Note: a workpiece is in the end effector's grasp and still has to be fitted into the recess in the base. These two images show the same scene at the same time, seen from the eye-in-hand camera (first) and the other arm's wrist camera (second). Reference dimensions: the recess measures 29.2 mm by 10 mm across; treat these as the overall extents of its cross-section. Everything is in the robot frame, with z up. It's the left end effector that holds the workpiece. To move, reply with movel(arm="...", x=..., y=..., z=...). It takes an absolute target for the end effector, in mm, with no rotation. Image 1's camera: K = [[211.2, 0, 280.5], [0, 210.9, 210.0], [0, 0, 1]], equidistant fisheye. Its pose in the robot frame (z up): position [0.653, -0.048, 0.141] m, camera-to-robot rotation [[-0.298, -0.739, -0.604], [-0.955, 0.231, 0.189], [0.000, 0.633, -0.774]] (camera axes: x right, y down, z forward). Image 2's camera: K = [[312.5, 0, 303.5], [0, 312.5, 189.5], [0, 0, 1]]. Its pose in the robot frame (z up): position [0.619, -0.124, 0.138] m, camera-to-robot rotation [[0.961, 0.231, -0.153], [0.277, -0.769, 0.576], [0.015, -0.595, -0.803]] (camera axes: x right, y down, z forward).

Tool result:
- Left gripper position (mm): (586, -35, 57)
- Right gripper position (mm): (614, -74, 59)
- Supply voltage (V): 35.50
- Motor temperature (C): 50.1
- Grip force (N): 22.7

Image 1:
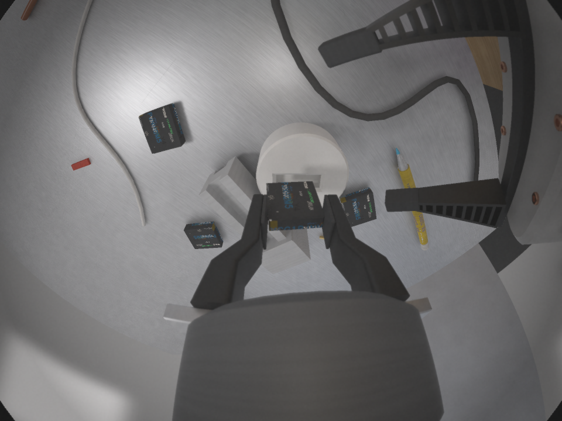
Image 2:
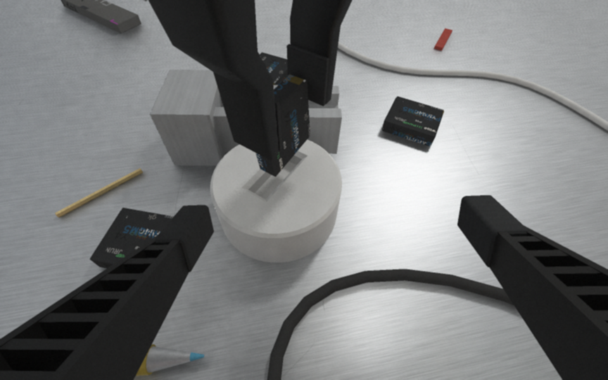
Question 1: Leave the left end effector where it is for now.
movel(arm="left", x=586, y=-35, z=57)

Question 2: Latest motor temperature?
50.1 C

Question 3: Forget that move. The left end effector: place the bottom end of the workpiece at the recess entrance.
movel(arm="left", x=582, y=-40, z=49)
